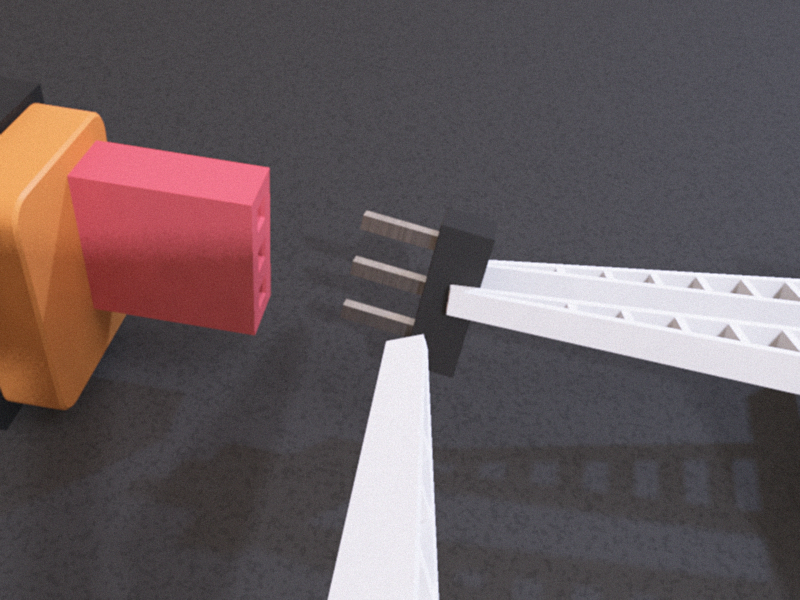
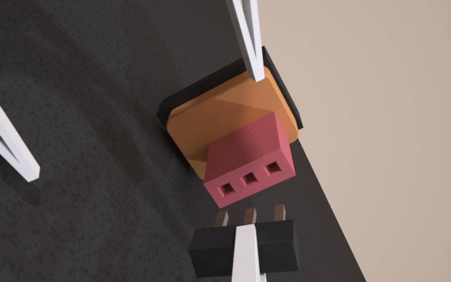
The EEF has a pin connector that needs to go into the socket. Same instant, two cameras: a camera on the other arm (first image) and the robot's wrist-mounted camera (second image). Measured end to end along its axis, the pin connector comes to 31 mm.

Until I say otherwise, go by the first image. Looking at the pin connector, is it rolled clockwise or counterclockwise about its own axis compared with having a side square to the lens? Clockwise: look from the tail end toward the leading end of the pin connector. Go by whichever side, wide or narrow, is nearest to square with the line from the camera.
Counterclockwise
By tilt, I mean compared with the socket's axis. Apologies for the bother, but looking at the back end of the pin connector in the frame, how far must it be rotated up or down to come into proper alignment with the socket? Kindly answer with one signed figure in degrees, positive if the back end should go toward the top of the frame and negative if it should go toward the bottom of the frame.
+7°
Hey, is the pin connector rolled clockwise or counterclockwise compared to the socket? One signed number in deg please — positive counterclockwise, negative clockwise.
-16
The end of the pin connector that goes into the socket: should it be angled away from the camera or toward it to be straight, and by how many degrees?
Toward the camera, 2°
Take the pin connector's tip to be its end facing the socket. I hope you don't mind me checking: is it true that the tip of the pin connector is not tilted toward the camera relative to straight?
Yes
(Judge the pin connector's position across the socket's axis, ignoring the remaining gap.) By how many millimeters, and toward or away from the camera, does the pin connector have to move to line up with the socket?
1.3 mm toward the camera.
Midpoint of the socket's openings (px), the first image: [261, 254]
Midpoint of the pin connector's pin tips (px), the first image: [353, 265]
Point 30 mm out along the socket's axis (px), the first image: [384, 274]
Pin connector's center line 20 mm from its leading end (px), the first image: [432, 288]
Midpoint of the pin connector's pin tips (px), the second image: [251, 211]
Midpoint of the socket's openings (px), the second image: [248, 179]
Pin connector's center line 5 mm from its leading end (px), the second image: [250, 218]
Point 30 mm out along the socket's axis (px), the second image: [249, 220]
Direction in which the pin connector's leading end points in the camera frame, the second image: [0.15, -0.40, 0.91]
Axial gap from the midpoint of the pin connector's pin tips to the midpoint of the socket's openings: 22.1 mm
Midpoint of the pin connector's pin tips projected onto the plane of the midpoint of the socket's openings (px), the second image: [250, 182]
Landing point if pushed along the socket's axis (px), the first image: [263, 250]
